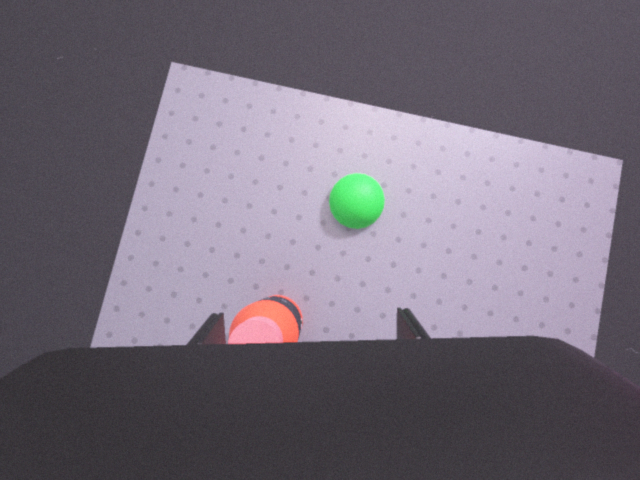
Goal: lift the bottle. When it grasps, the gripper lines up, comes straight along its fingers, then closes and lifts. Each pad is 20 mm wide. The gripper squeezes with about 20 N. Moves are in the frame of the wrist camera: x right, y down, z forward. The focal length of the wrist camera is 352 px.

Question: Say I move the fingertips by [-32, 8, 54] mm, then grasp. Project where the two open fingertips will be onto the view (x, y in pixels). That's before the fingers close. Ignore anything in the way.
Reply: [196, 323] and [322, 319]

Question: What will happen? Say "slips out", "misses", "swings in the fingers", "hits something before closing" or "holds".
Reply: holds
